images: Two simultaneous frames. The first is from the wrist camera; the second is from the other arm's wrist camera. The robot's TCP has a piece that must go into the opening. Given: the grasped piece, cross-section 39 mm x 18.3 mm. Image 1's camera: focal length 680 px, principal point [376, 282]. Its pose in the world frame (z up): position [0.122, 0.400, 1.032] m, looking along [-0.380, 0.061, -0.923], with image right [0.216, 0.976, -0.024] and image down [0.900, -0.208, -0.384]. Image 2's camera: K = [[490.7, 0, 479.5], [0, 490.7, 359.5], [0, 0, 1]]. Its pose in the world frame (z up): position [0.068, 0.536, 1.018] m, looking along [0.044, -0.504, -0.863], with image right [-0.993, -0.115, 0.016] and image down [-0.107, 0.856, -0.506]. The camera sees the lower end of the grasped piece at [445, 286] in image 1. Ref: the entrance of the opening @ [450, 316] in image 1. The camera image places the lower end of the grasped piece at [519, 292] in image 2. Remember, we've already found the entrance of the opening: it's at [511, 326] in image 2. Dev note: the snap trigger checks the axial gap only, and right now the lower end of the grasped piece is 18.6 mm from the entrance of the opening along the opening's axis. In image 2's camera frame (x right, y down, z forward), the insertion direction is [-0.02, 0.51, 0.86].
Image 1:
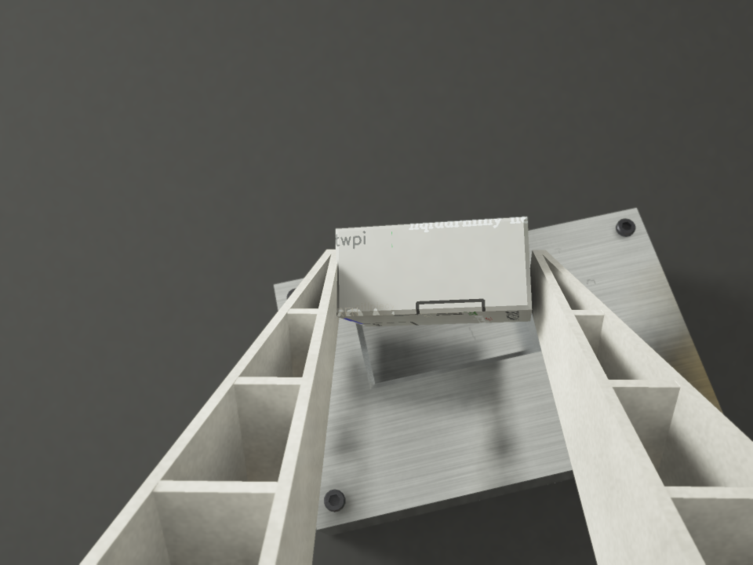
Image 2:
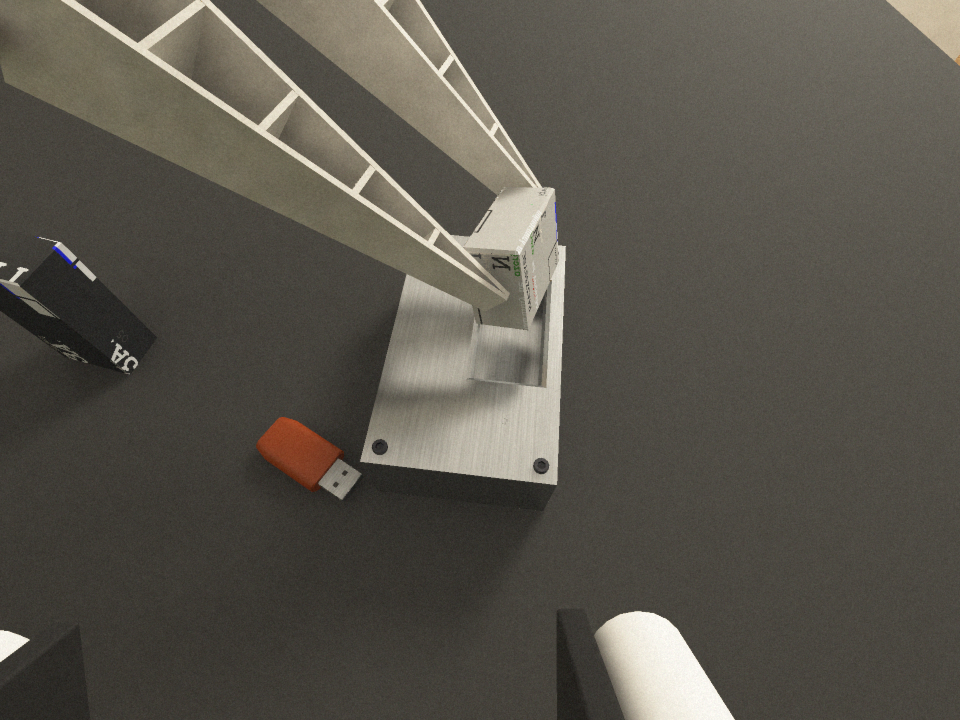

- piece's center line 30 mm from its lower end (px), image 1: [429, 267]
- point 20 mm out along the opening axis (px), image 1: [456, 288]
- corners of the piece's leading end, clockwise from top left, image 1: [370, 256], [523, 248], [526, 318], [371, 323]
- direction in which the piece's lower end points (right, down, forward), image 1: [0.21, 0.14, 0.97]
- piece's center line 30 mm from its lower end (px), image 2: [510, 216]
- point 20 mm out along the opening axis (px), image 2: [515, 294]
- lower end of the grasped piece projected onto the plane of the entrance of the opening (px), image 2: [515, 322]
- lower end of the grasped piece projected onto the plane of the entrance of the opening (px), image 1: [441, 312]
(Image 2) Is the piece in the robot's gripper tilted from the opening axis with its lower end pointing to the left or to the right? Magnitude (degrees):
right, 12°
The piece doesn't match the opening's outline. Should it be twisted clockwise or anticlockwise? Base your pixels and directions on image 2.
anticlockwise
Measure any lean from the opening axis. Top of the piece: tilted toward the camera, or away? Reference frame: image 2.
Away
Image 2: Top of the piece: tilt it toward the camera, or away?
Toward
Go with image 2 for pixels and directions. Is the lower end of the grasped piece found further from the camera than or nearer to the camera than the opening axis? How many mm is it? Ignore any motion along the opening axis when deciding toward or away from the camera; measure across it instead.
further, 2.1 mm
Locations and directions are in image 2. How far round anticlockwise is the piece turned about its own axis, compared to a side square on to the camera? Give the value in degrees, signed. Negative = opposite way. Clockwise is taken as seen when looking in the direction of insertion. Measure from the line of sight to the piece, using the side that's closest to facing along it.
-22
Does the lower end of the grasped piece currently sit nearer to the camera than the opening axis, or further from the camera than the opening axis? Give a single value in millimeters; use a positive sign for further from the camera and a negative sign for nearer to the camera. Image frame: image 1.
0.5
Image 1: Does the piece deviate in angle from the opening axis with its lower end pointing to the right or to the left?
right
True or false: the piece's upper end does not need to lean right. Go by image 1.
false
